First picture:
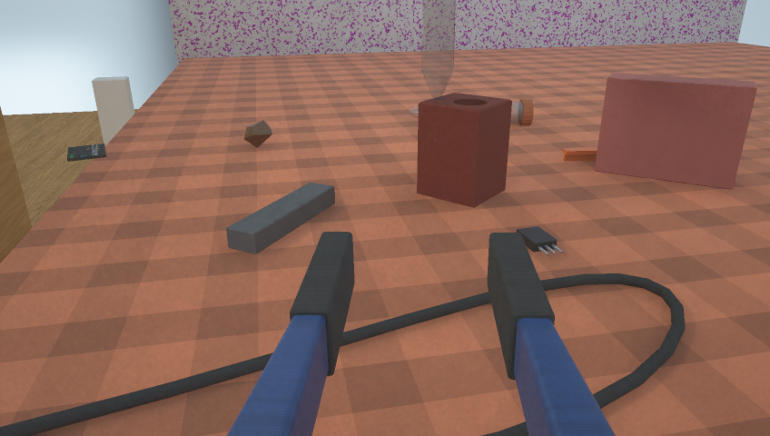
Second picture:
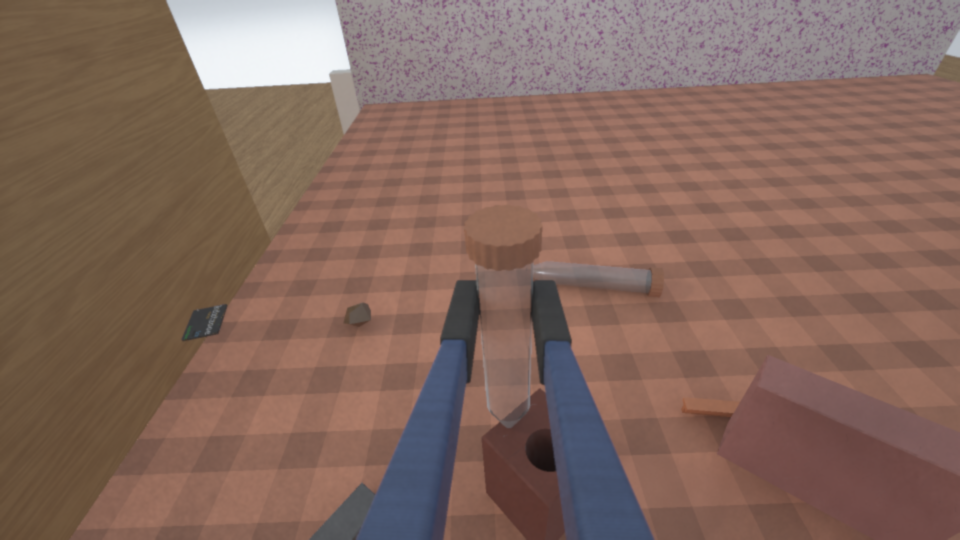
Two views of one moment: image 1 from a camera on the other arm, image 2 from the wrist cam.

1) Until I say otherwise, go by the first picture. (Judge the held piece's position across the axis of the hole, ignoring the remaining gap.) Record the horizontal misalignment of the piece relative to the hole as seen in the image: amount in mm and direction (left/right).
17.9 mm left
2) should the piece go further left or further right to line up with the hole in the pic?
further right
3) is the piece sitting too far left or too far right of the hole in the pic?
too far left
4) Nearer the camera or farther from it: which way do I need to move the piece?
Nearer the camera.
